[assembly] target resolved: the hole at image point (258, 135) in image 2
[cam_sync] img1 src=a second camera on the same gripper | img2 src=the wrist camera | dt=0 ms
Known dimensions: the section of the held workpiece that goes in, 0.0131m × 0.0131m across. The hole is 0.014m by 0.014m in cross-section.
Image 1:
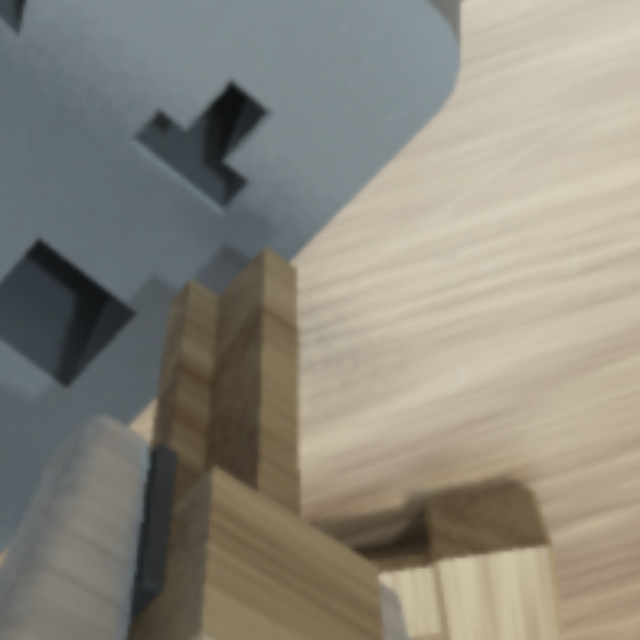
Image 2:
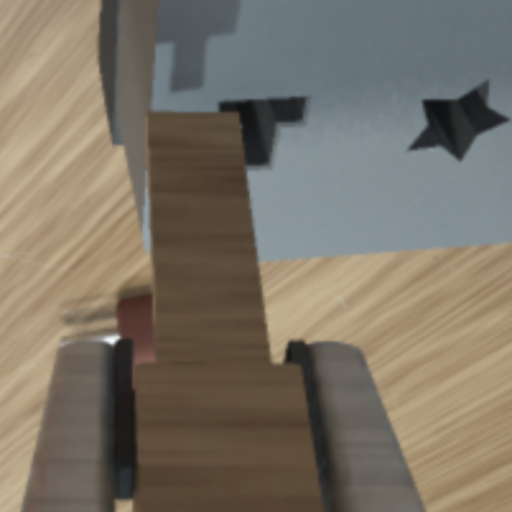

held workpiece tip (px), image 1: (247, 293)
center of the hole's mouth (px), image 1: (213, 138)
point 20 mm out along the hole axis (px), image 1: (182, 212)
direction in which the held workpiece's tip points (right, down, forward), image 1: [0.00, -0.46, 0.89]
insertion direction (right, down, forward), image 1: [0.11, -0.41, 0.91]
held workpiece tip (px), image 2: (189, 145)
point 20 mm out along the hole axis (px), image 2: (289, 222)
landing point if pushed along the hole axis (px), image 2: (177, 100)
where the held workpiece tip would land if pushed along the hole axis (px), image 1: (259, 250)
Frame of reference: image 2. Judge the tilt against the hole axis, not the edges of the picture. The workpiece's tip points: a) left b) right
b
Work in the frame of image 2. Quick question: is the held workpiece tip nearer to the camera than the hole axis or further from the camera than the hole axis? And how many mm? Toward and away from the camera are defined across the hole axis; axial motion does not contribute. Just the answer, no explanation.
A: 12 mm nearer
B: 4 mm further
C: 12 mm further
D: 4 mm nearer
A
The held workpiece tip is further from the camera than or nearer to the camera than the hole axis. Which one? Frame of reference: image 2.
nearer
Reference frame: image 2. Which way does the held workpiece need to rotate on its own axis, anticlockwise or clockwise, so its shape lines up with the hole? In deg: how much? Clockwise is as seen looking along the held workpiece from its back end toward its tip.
clockwise, 1°
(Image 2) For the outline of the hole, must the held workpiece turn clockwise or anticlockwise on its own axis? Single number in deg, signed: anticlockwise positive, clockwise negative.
-1
